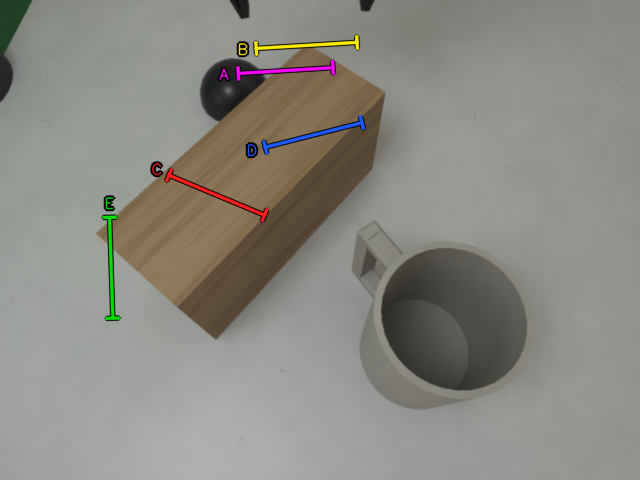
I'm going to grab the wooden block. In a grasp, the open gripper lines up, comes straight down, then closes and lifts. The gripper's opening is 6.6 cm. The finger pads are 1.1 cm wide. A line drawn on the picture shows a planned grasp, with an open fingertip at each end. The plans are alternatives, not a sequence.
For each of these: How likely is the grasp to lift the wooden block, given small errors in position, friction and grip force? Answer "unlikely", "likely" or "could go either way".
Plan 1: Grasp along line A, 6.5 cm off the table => unlikely
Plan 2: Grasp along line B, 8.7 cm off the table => unlikely
